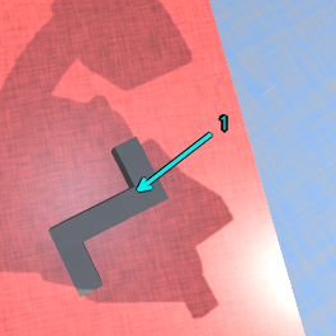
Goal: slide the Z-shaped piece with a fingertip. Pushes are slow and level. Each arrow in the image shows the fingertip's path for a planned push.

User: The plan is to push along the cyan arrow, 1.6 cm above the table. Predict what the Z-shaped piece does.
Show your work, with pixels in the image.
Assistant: The push goes from (210, 134) to (139, 189).
In the image, it goes mostly left.
The center of mass is at (107, 213).
The push's line passes through the center of mass.
Pushing left, through the center of mass, slides it with almost no turn.
Answer: It slides along with almost no turn.
